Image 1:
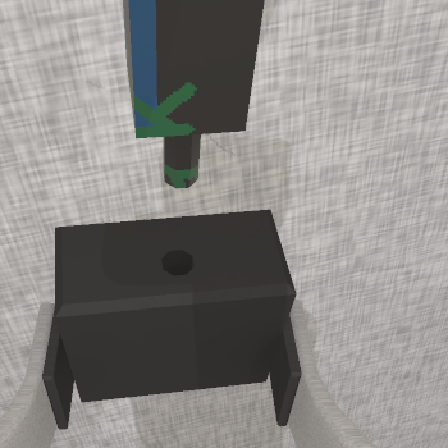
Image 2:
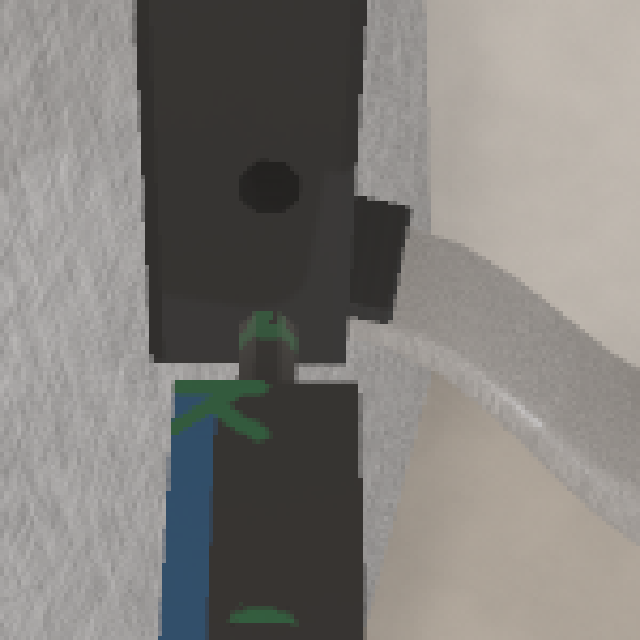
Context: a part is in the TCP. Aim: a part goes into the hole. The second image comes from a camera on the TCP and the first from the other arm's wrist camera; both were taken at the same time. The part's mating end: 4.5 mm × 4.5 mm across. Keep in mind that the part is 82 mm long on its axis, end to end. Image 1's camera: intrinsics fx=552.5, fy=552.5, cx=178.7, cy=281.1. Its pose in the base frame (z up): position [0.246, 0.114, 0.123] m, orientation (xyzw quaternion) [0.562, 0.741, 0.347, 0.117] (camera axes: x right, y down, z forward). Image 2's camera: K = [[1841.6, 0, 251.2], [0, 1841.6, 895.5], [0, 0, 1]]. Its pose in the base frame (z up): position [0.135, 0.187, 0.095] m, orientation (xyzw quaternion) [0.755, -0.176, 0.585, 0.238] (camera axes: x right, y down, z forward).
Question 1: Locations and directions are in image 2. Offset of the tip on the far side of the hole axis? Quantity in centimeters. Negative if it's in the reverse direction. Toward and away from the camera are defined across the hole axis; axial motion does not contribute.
0.00
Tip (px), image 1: [180, 177]
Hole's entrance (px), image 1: [177, 262]
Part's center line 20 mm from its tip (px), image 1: [184, 37]
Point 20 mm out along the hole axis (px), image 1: [180, 170]
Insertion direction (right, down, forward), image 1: [-0.02, 0.58, 0.82]
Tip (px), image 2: [267, 333]
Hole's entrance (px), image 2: [269, 187]
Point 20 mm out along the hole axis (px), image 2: [267, 342]
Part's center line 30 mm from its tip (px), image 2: [262, 612]
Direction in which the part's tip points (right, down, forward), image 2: [0.02, -0.83, 0.56]
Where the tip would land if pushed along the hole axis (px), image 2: [269, 187]
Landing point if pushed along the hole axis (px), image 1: [177, 262]
